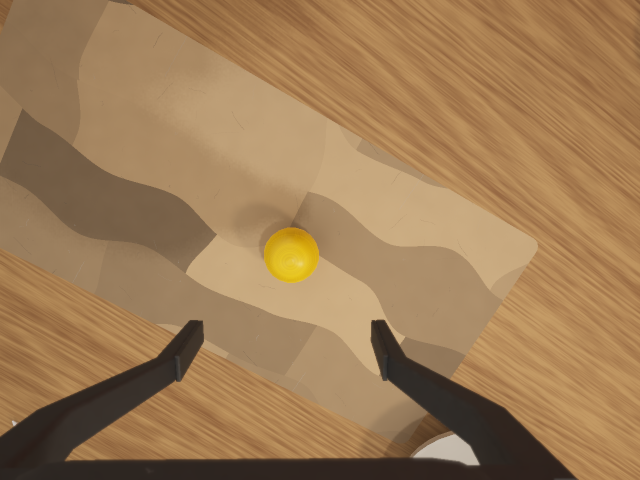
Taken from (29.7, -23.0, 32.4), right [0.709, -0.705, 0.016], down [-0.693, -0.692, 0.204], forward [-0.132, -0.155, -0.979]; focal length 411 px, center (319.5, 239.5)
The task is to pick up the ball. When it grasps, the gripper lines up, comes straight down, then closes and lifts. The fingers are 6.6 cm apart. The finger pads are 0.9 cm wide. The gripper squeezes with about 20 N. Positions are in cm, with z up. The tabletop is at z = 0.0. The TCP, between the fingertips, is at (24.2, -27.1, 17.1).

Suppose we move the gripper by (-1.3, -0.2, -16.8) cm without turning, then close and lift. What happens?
It's held firmly, and lifts cleanly.

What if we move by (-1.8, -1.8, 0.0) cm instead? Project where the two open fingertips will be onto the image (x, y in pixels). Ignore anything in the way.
(207, 389) and (369, 388)

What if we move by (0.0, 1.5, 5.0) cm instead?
(115, 371) and (358, 371)

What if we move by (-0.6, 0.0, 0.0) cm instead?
(192, 341) and (359, 341)

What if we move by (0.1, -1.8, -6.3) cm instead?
(259, 303) and (379, 303)
